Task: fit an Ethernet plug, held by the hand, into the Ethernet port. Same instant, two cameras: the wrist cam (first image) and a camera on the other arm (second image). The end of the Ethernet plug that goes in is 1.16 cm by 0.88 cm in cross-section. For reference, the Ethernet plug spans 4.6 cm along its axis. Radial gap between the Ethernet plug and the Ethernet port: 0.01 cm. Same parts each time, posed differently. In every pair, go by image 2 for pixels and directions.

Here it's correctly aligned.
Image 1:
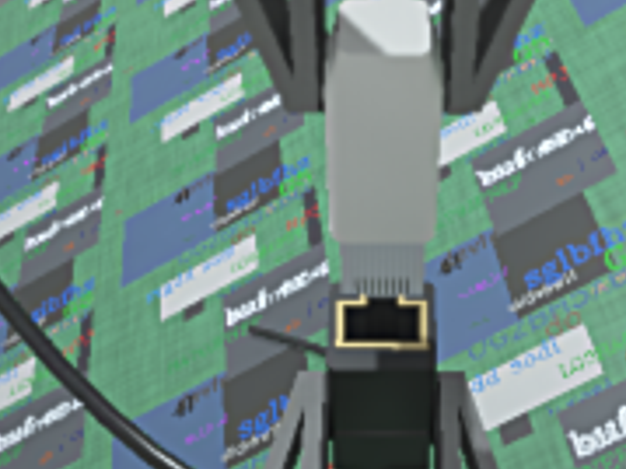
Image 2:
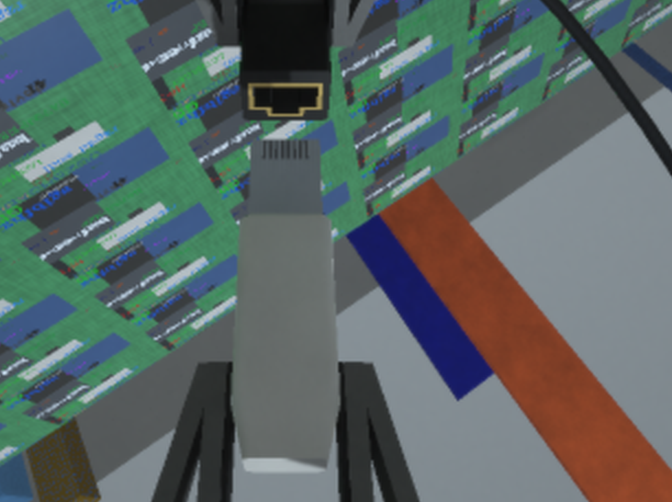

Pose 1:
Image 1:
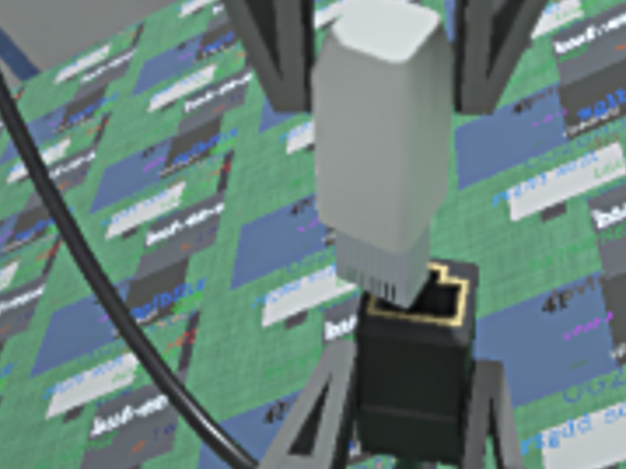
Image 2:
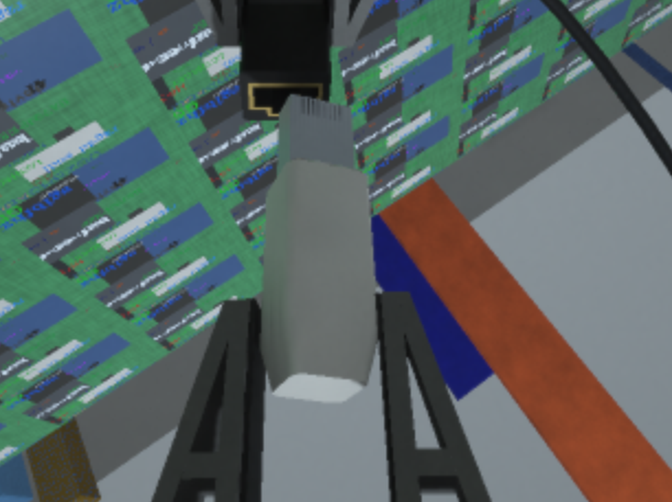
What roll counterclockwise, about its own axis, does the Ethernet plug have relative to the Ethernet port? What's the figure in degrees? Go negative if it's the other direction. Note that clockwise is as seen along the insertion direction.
-19
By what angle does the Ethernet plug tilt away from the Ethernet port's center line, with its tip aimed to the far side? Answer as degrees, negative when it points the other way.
2
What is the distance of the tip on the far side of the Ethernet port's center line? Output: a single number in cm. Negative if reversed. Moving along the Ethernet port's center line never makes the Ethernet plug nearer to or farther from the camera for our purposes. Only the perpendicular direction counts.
0.08
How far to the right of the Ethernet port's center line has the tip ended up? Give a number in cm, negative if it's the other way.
0.53

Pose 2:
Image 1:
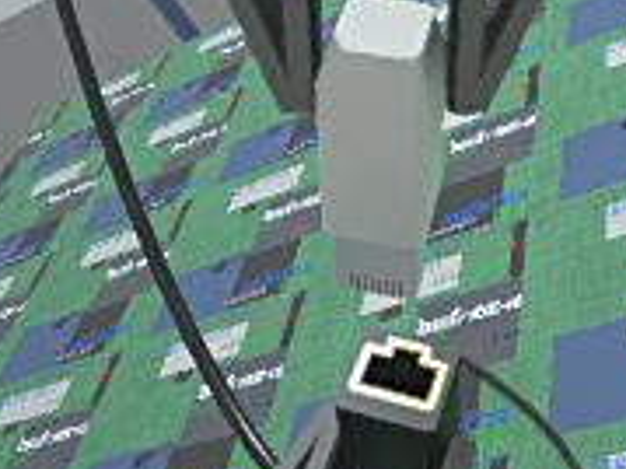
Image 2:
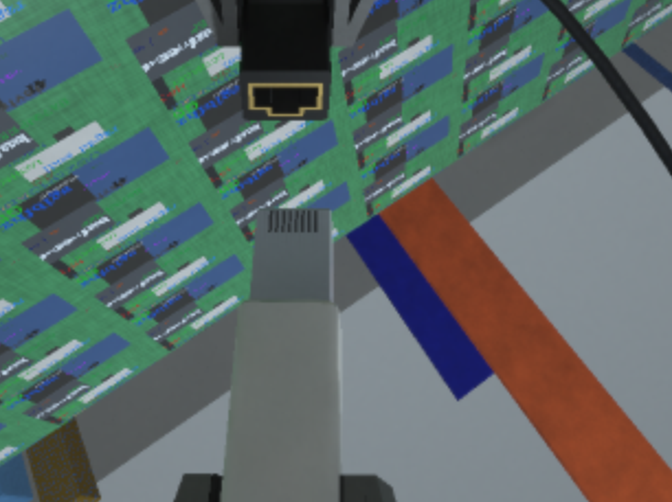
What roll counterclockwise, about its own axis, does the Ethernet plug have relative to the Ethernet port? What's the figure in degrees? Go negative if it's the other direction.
6
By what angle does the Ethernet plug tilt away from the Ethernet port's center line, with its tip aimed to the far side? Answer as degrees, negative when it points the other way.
0
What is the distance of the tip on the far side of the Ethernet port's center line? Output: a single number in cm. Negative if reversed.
-0.03
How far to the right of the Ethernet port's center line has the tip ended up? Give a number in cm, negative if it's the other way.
0.16

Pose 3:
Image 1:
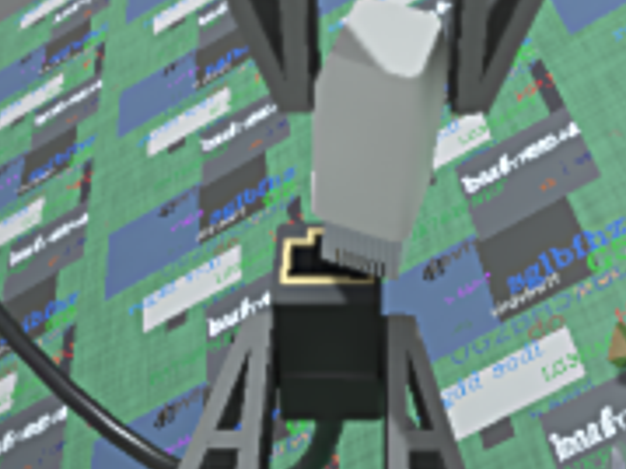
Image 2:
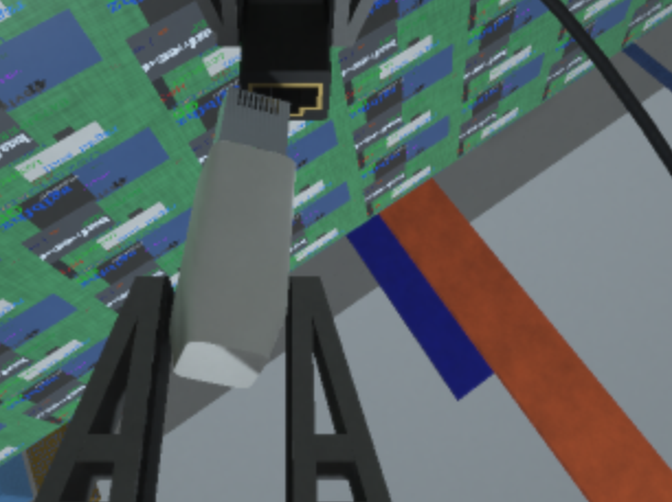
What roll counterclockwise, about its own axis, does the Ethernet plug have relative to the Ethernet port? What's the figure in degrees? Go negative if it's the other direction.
-18
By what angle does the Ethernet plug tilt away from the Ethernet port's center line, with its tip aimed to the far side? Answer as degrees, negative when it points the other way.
9
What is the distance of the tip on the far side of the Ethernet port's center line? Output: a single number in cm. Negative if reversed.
0.04
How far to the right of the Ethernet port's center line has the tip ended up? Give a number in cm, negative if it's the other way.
-0.56
